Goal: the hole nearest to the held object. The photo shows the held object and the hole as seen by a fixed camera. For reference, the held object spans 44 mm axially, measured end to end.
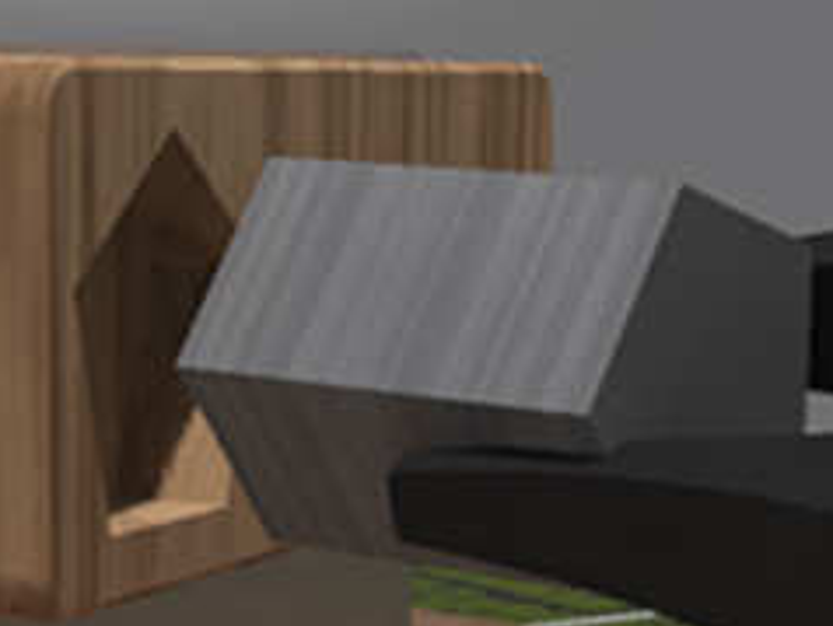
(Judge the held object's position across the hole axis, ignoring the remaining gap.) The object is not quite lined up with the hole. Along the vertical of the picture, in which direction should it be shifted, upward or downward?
Downward

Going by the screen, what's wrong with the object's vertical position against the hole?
It's high

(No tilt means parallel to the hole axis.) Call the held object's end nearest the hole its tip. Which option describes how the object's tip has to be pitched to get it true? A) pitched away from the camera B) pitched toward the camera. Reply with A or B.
B

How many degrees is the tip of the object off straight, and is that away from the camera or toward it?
15°, away from the camera

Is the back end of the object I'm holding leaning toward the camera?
Yes.

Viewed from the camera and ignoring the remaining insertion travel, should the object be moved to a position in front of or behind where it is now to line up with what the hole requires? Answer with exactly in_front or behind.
behind

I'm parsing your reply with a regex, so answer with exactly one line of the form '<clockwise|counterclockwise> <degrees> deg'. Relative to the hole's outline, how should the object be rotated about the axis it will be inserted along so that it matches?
clockwise 20 deg

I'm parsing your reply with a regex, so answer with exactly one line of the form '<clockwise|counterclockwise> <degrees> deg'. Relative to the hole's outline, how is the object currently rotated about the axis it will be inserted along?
counterclockwise 20 deg

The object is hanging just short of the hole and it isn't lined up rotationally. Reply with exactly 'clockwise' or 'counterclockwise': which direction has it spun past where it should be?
counterclockwise

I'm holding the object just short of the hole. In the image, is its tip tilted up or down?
Up

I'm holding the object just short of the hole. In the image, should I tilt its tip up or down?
Down
